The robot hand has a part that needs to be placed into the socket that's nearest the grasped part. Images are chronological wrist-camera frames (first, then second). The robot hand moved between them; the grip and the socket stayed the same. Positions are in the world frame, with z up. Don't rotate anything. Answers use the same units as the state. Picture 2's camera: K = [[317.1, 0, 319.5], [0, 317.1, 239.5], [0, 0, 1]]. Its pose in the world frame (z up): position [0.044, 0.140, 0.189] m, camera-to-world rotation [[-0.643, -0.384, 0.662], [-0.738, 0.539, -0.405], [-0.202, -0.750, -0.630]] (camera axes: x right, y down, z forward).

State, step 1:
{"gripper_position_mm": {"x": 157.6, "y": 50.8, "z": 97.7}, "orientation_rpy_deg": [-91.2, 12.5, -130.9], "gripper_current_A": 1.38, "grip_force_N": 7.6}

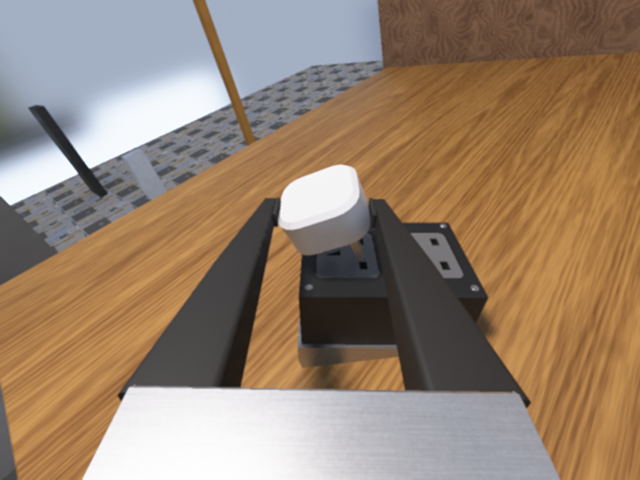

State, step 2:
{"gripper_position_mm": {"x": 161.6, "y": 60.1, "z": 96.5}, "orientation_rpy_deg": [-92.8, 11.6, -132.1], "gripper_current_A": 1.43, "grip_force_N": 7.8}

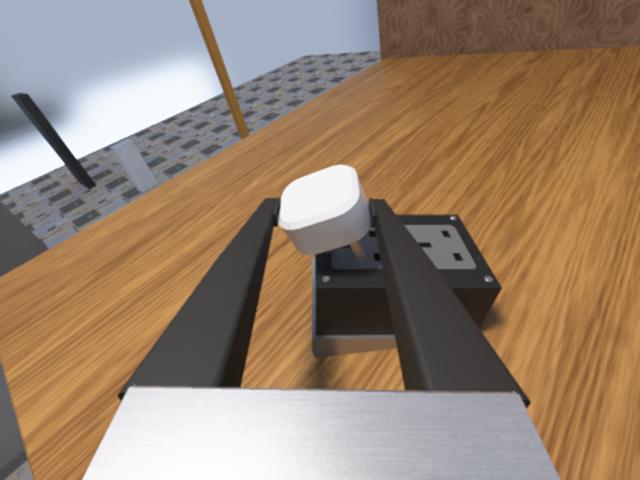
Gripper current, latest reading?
1.43 A
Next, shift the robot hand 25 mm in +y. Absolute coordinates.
{"x": 161.6, "y": 85.1, "z": 96.5}
